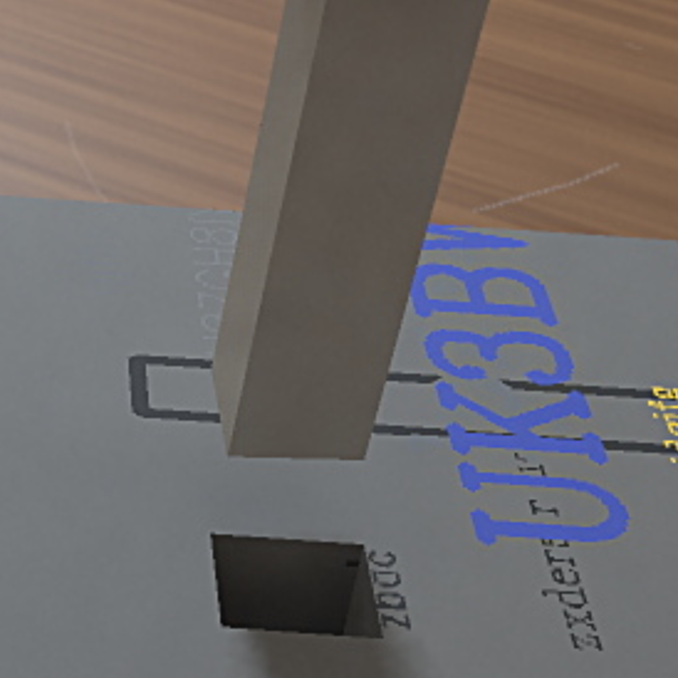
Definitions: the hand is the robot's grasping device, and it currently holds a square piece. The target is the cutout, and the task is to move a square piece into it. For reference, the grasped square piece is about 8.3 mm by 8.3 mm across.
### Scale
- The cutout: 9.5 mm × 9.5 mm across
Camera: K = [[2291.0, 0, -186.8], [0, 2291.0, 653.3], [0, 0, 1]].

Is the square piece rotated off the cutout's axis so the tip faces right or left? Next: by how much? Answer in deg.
2 deg left
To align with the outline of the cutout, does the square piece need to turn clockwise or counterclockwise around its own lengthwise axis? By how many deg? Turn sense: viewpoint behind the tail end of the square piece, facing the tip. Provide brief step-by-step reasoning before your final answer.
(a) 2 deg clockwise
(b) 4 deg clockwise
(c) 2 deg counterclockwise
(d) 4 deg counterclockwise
Across its tip, its midline runs from [219, 412] to [353, 415]
Matched to the cutout, that would run from [218, 409] to [353, 418]
So it's rolled about 4° counterclockwise
Answer: b
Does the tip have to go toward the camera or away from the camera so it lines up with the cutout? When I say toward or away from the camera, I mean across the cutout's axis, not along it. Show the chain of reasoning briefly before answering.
Tip at [286, 413], cutout at [294, 584]
Gap along the axis ≈ 6.2 mm
Pushed straight in, it lands at [269, 496]
Its miss has a component of 82.2 px away from the camera
Scale that way ≈ 9.2 px/mm
Offset = 82.2 / 9.2 = 8.9 mm
Answer: Toward
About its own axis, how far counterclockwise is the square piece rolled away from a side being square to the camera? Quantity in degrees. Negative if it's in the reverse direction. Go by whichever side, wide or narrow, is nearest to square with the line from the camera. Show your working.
Across its tip, its midline runs from [219, 412] to [353, 415]
Square to the camera, that would run from [219, 400] to [353, 428]
So it's rolled about 16° counterclockwise
Answer: 16
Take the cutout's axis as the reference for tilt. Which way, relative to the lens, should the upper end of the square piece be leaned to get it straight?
Away from the lens
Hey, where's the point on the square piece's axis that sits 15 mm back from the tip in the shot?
[334, 211]
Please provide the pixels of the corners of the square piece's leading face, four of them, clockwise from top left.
[211, 369], [342, 372], [364, 460], [227, 456]
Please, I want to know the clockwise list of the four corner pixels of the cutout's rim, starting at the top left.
[210, 533], [364, 544], [383, 638], [221, 627]
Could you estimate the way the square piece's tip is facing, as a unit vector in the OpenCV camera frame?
[-0.03, 0.69, 0.72]
